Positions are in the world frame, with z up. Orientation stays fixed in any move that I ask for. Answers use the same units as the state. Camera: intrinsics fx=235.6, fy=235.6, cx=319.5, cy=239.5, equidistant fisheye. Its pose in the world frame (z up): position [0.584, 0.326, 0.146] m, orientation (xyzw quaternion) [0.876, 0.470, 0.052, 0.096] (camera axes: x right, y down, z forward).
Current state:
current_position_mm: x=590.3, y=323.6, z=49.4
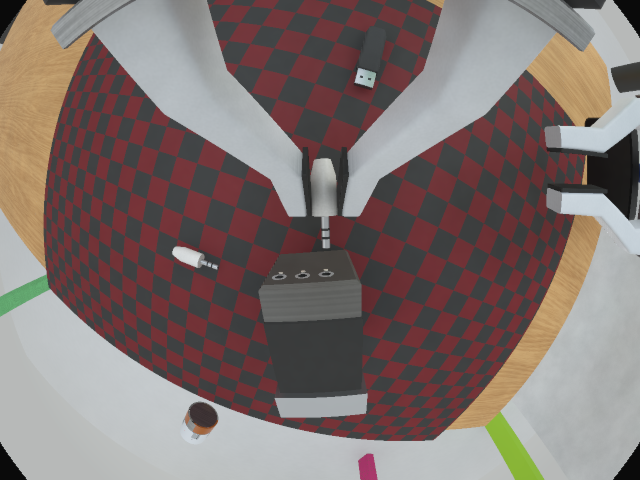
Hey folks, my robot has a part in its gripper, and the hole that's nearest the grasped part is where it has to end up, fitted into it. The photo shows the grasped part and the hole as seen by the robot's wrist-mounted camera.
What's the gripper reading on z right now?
49.4 mm
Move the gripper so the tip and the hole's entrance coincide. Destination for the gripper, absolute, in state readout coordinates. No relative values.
x=600.3, y=317.1, z=48.3
